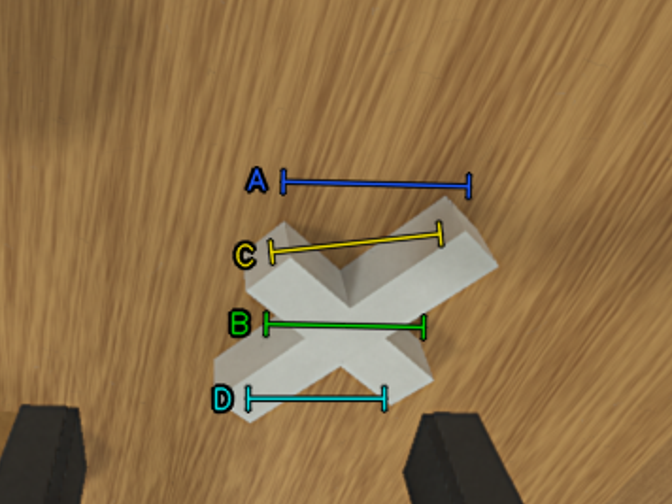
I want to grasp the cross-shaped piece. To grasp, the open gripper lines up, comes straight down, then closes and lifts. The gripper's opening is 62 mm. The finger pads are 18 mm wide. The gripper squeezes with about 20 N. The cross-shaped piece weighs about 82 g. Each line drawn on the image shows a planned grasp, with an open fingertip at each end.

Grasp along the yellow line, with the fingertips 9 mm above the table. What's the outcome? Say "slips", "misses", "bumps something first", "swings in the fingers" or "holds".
bumps something first
